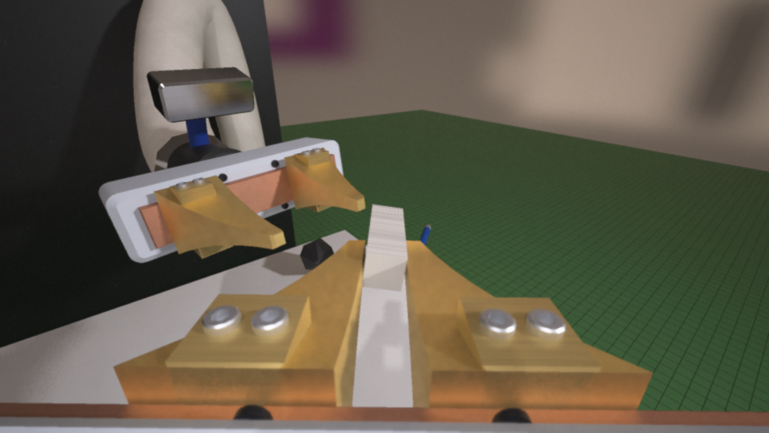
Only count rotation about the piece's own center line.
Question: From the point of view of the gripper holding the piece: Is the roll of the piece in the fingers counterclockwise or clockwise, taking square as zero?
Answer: clockwise
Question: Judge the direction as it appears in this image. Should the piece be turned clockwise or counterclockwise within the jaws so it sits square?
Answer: counterclockwise
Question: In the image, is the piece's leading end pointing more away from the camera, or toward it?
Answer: away
